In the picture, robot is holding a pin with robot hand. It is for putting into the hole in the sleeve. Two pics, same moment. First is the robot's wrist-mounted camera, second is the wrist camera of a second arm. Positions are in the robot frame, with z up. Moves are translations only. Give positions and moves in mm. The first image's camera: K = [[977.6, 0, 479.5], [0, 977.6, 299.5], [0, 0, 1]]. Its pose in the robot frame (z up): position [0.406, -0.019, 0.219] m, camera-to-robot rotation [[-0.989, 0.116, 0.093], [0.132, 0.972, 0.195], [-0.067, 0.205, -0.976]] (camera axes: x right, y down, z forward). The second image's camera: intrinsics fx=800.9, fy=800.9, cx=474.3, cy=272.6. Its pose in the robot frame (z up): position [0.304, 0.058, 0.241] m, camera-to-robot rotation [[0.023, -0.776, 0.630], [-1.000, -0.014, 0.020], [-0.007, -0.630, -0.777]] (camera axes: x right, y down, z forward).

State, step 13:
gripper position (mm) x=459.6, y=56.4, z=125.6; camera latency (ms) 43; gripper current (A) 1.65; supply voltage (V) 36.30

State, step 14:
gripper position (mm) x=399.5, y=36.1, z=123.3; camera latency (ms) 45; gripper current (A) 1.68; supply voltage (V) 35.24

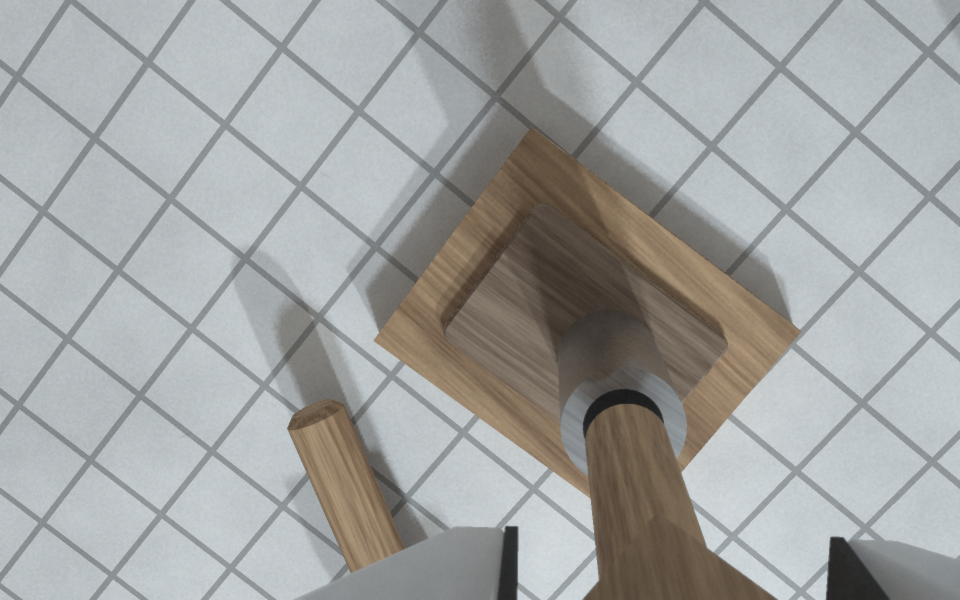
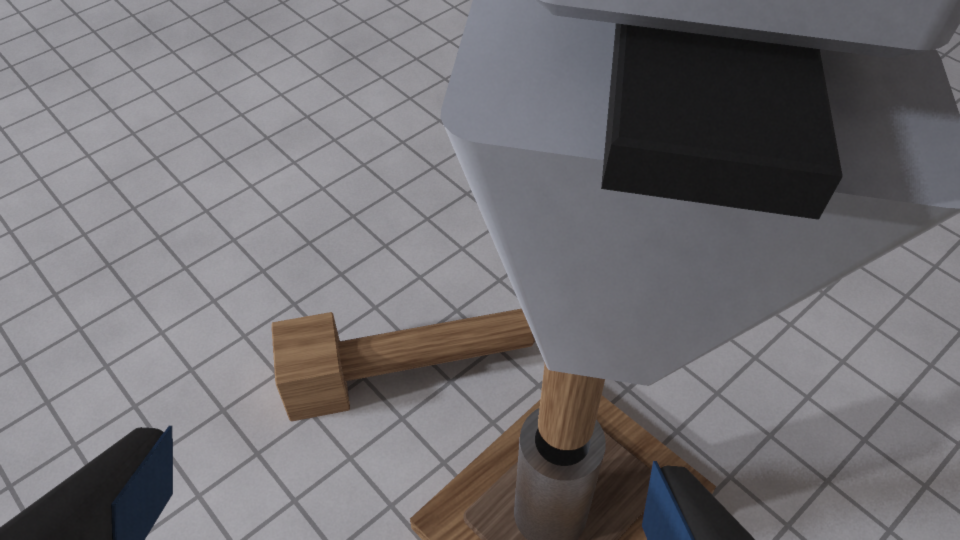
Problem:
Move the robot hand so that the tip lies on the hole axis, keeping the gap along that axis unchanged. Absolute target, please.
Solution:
x=399.5, y=36.2, z=123.3
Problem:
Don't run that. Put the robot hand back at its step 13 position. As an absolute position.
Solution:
x=459.6, y=56.4, z=125.6
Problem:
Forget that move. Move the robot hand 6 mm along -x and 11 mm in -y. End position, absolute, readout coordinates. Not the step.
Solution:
x=393.5, y=25.1, z=123.3
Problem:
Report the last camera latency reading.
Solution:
45 ms
